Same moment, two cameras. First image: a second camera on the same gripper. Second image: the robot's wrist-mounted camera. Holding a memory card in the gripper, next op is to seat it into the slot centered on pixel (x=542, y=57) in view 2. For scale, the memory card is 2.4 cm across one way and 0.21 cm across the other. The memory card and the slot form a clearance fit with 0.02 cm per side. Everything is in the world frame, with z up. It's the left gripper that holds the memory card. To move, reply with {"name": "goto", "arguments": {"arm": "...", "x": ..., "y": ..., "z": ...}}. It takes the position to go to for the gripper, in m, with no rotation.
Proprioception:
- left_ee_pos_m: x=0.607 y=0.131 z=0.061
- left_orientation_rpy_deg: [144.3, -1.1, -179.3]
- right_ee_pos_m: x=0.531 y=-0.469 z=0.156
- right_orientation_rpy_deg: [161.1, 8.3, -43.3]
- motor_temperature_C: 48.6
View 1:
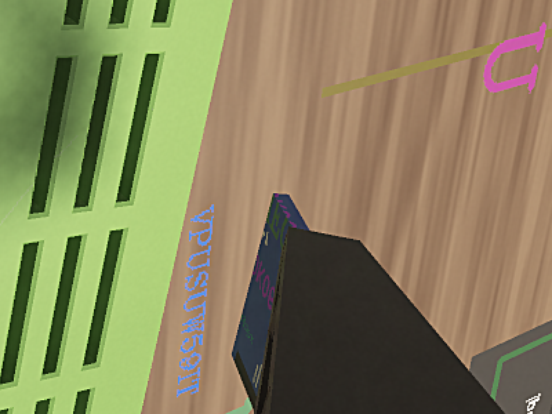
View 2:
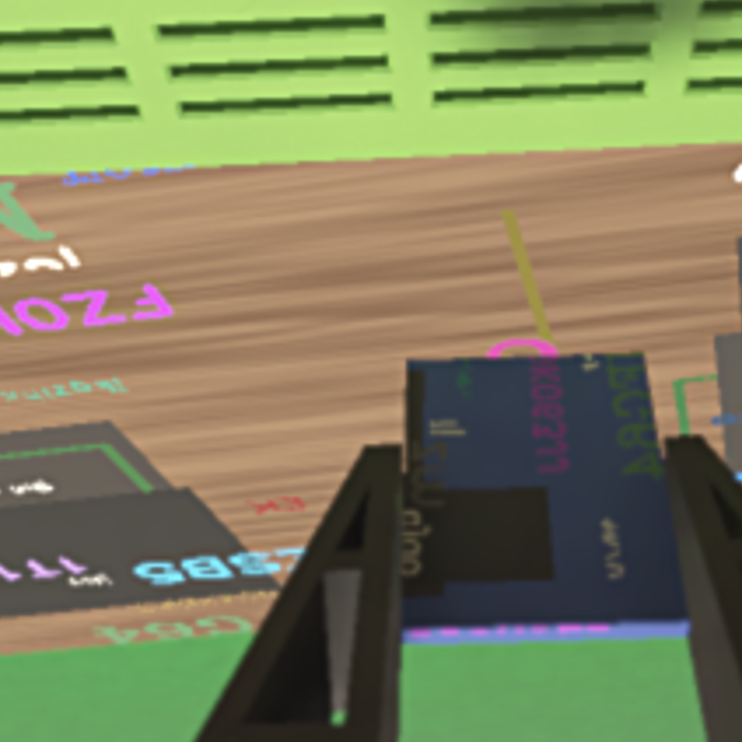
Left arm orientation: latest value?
[144.3, -1.1, -179.3]

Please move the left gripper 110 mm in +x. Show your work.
Now at x=0.607 y=0.131 z=0.061
Move by x=0.110 y=0.000 z=0.000
x: 0.607 + 0.110 = 0.717
y: 0.131 + 0.000 = 0.131
z: 0.061 + 0.000 = 0.061
Final answer: {"name": "goto", "arguments": {"arm": "left", "x": 0.717, "y": 0.131, "z": 0.061}}
